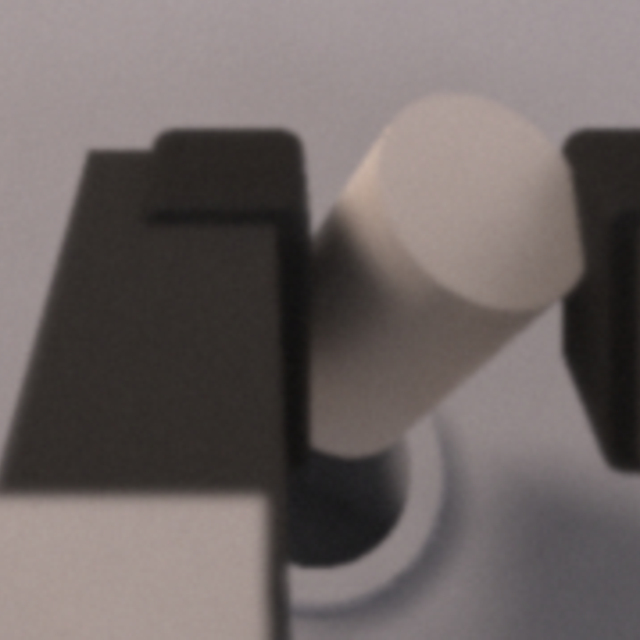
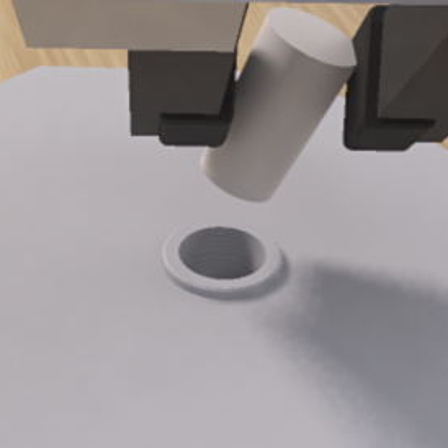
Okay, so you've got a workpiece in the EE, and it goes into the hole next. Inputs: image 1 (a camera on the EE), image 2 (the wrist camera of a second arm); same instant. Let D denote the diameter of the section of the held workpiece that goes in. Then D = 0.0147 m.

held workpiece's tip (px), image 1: (336, 364)
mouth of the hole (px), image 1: (315, 466)
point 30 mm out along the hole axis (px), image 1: (326, 293)
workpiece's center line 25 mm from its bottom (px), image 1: (481, 201)
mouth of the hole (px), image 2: (222, 252)
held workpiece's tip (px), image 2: (237, 176)
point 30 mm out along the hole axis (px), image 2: (239, 92)
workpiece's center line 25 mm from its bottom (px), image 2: (312, 39)
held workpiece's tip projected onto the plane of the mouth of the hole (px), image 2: (229, 245)
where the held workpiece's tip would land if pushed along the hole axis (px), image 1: (331, 438)
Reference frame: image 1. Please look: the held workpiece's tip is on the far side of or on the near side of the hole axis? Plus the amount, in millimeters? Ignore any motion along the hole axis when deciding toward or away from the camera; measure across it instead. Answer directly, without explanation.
far side, 2.3 mm
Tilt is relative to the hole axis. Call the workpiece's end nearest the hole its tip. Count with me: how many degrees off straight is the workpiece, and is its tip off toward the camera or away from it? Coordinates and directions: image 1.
4 degrees, toward the camera.
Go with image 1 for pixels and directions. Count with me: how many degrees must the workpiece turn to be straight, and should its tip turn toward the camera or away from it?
4 degrees, away from the camera.
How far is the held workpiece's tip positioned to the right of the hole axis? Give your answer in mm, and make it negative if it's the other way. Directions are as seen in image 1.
1.1
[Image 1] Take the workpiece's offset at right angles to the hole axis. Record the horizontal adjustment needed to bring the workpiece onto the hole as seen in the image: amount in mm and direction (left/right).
1.1 mm left
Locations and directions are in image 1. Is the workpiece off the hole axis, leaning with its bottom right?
no
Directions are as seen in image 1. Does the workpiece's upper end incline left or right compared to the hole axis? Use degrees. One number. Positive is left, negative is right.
-21
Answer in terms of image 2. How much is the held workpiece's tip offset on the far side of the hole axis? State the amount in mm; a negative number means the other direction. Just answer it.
2.2
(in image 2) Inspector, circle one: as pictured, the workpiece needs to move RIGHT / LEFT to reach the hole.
Left
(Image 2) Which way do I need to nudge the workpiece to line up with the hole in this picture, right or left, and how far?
Left, 1.1 mm
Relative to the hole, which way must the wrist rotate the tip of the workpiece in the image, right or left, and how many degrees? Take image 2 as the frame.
Right, 21 degrees
